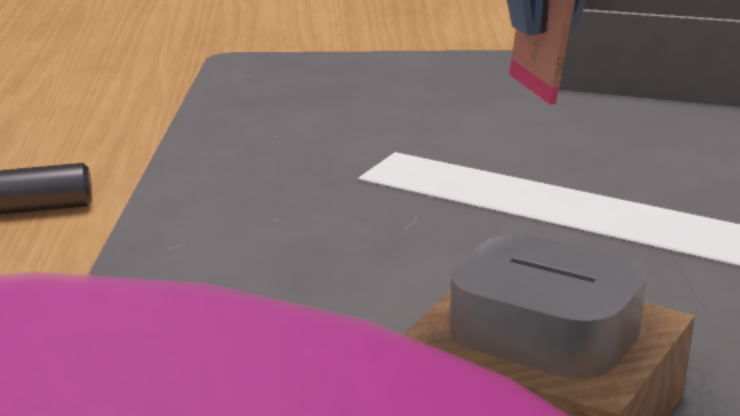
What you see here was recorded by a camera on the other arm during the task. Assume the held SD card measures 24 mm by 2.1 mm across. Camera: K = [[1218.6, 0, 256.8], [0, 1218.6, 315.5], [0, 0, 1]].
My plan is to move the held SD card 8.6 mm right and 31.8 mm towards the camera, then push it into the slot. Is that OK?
Not yet. Swing the held SD card's top 6° left, pivoting on its lower end. Roll it 37° counterclockwise, as seen from its top. Then make that move, and guide it straight in.
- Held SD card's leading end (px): x=531, y=89
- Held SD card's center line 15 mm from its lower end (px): x=540, y=37
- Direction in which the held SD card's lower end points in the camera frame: [-0.04, 0.86, 0.52]
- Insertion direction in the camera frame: [0.06, 0.86, 0.51]
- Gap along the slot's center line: 39.6 mm
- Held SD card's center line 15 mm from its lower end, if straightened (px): x=534, y=37
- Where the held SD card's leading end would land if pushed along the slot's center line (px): x=524, y=217
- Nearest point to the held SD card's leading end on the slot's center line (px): x=561, y=133
